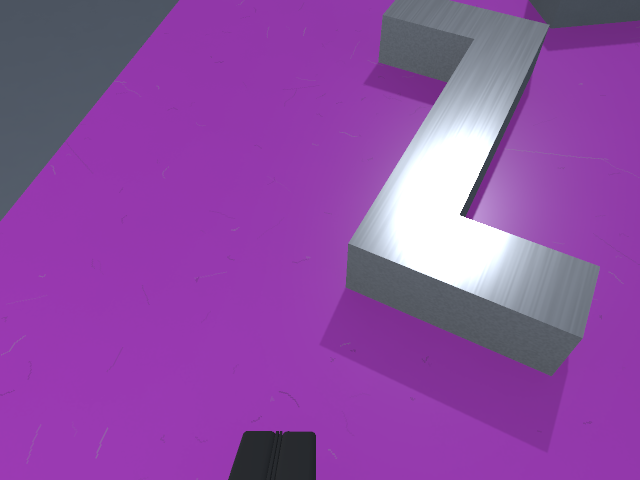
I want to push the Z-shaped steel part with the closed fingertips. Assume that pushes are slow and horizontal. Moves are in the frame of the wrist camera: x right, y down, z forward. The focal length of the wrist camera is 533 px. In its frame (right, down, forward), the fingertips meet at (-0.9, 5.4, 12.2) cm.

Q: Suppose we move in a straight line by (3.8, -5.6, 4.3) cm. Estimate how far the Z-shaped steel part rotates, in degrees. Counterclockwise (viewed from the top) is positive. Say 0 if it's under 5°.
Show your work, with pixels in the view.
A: The push goes from (279, 476) to (413, 234).
In the view, it goes mostly up.
The center of mass is at (461, 138).
The push's line passes through the center of mass.
Pushing up, through the center of mass, slides it with almost no turn.
Answer: 0
